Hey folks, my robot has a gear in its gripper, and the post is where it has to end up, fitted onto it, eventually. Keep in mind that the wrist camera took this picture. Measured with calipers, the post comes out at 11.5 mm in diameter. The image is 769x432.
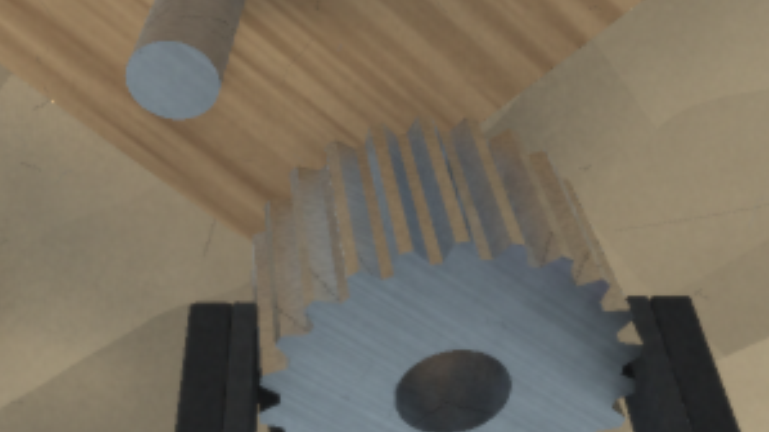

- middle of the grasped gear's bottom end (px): (417, 253)
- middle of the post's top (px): (172, 81)
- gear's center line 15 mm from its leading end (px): (442, 350)
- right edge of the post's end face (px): (219, 89)
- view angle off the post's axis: 37 degrees
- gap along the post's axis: 14 mm
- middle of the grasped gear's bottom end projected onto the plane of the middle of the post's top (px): (419, 178)
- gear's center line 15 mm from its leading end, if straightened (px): (415, 355)
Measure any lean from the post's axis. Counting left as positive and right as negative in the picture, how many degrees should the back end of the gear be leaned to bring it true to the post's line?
10°
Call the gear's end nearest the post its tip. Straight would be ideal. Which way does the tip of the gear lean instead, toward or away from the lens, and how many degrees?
Away from the lens, 4°
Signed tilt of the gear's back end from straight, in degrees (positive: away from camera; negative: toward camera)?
-4°
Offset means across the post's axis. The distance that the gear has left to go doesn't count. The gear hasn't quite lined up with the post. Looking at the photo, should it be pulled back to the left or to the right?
It should be pulled back to the left.
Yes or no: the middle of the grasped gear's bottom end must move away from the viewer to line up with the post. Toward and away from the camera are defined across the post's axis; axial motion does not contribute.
no
